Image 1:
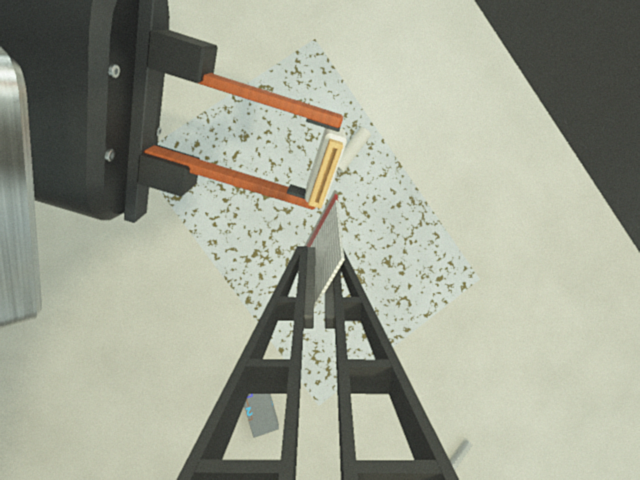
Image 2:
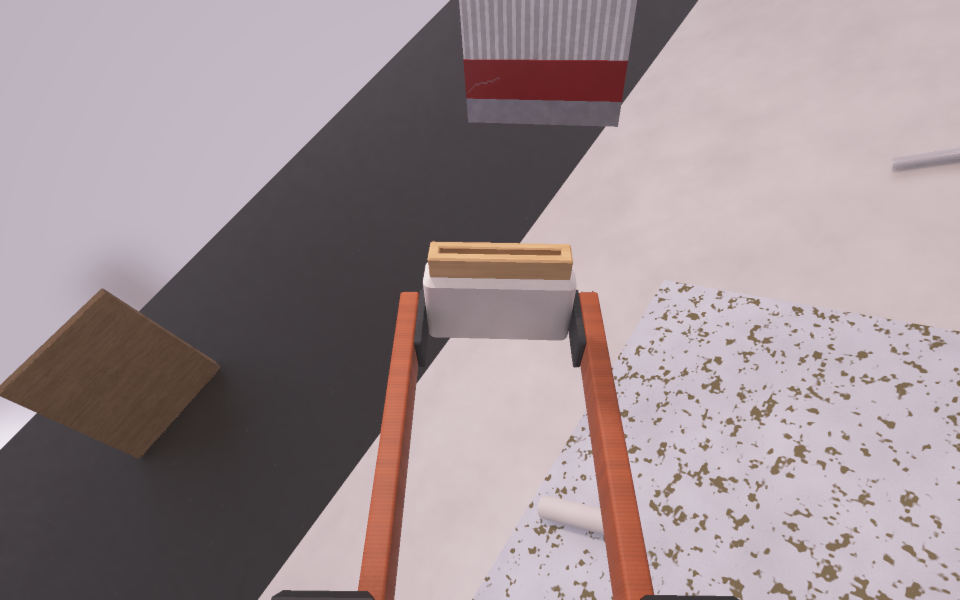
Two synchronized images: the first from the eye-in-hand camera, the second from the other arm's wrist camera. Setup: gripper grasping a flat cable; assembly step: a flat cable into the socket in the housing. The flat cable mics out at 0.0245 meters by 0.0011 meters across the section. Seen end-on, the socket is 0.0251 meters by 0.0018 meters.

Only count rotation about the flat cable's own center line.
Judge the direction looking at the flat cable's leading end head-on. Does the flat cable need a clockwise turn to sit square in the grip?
yes
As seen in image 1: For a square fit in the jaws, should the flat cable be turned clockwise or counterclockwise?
counterclockwise
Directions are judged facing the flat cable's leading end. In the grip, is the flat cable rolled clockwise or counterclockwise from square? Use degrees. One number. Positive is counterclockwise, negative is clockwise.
26
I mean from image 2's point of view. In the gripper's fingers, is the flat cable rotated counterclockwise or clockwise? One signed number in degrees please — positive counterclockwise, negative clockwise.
-26
